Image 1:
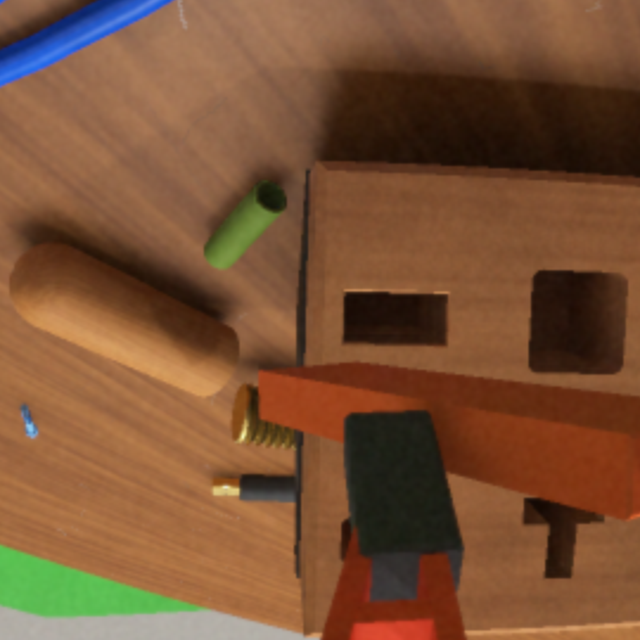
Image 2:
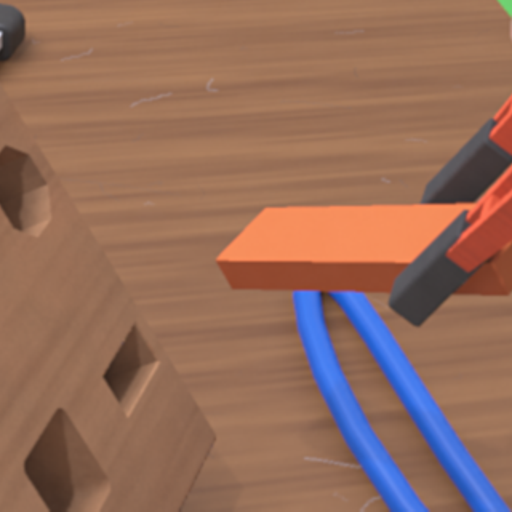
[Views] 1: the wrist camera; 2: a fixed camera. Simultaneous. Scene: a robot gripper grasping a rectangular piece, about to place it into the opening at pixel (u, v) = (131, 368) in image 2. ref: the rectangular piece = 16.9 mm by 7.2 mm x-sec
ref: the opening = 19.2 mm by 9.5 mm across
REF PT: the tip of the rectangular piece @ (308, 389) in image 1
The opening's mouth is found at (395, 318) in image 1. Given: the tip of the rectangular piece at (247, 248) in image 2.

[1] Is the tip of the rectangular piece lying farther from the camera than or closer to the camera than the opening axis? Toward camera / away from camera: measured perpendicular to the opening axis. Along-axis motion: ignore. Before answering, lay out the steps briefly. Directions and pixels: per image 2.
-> Leading end at (247, 248), opening at (131, 368)
Gap along the axis ≈ 27.1 mm
Pushed straight in, it lands at (137, 288)
Its miss has a component of 31.4 px farther from the camera
Scale that way ≈ 2.62 px/mm
Offset = 31.4 / 2.62 = 12.0 mm
So: farther
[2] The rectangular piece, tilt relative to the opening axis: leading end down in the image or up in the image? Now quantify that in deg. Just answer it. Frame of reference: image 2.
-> 14° up
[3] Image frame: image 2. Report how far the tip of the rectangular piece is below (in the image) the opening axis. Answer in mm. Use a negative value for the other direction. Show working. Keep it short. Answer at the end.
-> Leading end at (247, 248), opening at (131, 368)
Gap along the axis ≈ 27.1 mm
Pushed straight in, it lands at (137, 288)
Its miss has a component of 73.5 px up in the image
Scale that way ≈ 4.99 px/mm
Offset = 73.5 / 4.99 = 14.7 mm
So: -14.7
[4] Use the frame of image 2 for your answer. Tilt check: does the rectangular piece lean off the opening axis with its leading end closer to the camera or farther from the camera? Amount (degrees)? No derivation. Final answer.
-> 22° farther
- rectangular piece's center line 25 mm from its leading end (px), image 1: (397, 406)
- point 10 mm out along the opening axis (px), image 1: (403, 323)
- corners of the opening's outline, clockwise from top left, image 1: (344, 291), (448, 293), (446, 344), (343, 342)
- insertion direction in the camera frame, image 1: [-0.04, -0.11, 0.99]
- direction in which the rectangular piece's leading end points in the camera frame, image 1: [-0.46, -0.03, 0.89]
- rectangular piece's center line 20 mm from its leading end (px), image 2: (316, 248)
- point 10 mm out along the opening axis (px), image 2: (172, 354)
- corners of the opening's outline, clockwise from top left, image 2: (135, 323), (159, 360), (127, 415), (103, 376)
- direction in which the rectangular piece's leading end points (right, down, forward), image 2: [-0.68, 0.08, 0.73]
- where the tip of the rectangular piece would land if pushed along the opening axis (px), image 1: (302, 363)
